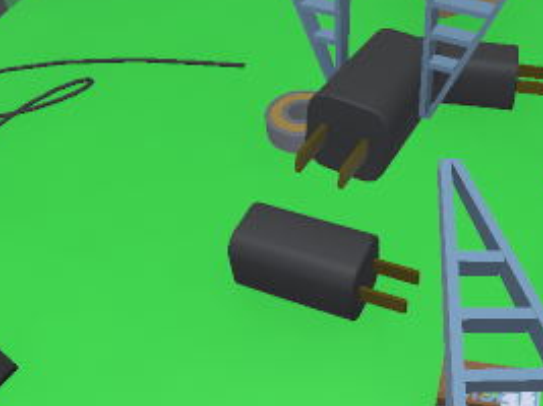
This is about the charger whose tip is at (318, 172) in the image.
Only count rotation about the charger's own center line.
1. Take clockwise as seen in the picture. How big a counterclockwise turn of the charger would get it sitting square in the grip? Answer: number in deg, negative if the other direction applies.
5
